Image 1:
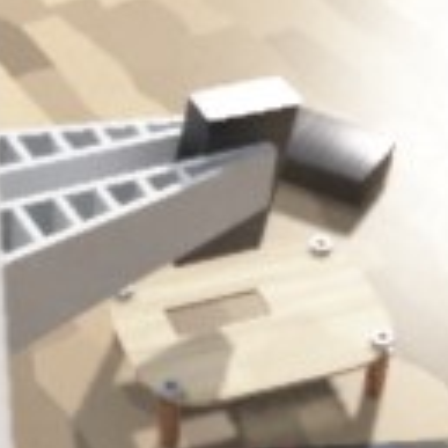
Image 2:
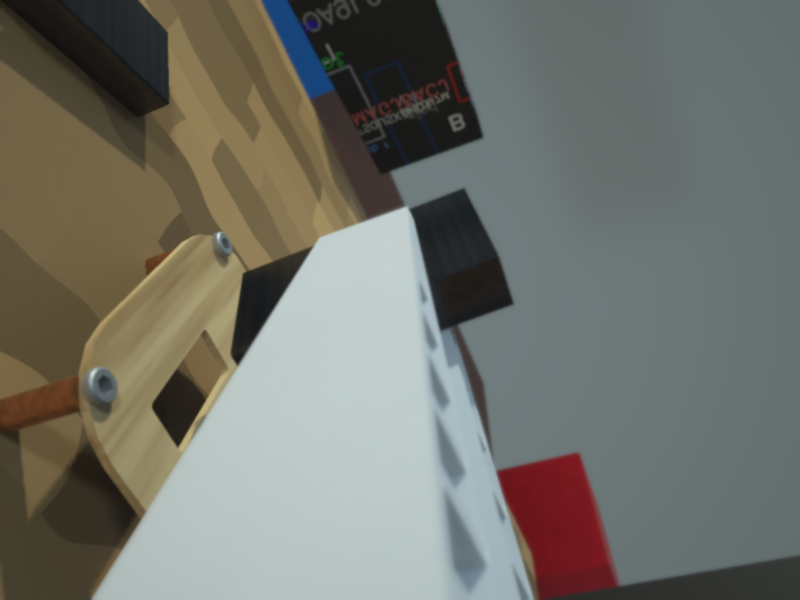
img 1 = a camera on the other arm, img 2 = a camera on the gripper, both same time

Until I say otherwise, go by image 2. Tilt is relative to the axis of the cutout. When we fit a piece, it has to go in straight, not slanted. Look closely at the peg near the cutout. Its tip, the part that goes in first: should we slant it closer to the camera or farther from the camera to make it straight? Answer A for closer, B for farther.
B
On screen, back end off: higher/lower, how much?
Higher, 3°
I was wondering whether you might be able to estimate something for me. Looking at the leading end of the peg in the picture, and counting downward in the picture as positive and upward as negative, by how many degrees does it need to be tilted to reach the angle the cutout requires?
-3°
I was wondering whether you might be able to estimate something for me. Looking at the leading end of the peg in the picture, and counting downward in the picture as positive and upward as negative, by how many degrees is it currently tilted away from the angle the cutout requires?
+3°
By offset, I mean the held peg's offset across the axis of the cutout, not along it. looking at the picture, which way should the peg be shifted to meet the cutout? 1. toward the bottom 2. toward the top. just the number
1
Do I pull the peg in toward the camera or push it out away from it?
Push it out away from the camera, 3.1 mm.
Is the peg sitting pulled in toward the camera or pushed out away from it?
Pulled in toward the camera, 3.1 mm.
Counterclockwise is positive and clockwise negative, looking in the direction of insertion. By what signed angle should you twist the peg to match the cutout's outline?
-10°
